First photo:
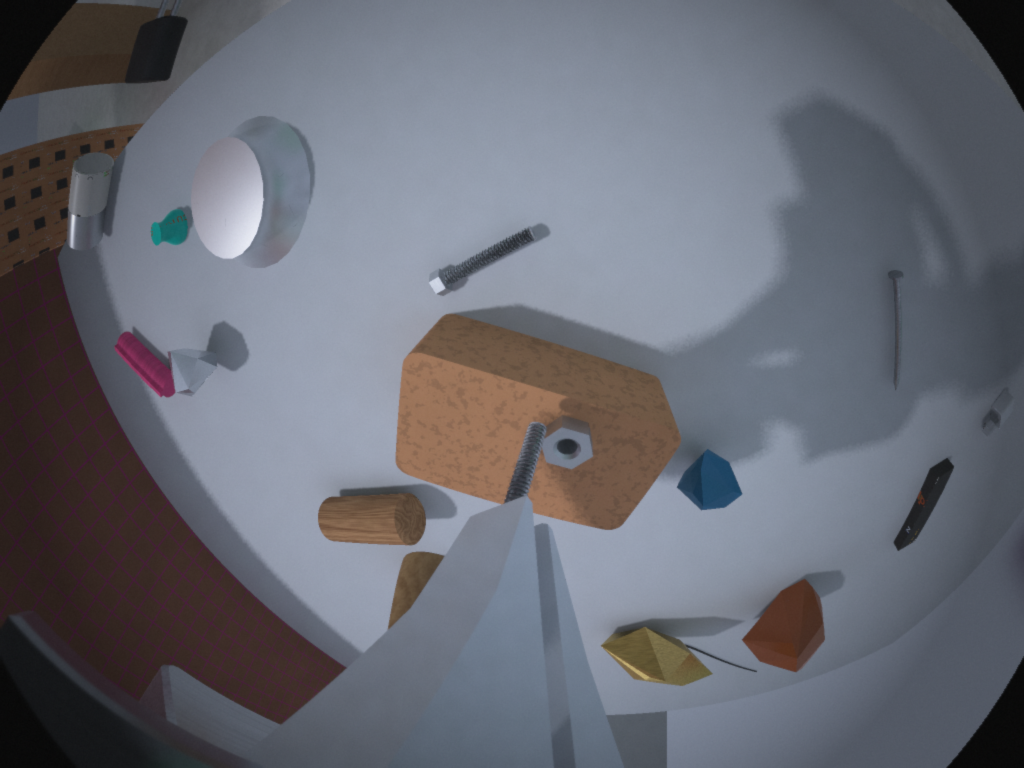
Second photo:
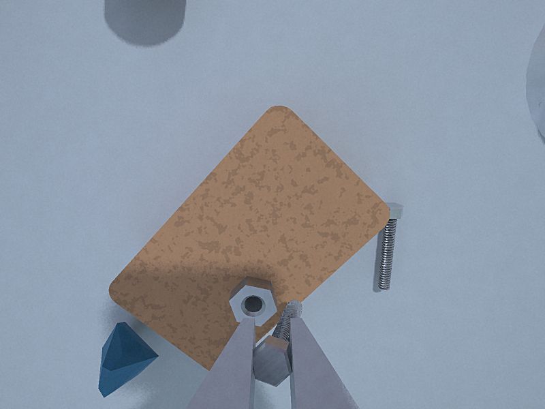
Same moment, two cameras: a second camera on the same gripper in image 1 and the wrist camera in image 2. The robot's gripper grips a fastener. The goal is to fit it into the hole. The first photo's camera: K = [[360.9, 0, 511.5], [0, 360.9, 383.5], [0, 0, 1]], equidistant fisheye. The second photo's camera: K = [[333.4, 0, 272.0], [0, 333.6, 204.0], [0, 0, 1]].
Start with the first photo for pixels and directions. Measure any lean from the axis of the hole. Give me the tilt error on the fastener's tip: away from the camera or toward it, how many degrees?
Toward the camera, 17.8°
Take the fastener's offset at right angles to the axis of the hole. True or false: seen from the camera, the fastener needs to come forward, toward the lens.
False
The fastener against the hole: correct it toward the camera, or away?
away
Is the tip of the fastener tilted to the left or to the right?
The tip is tilted to the right.
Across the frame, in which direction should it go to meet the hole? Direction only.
right
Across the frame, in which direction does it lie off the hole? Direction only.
left
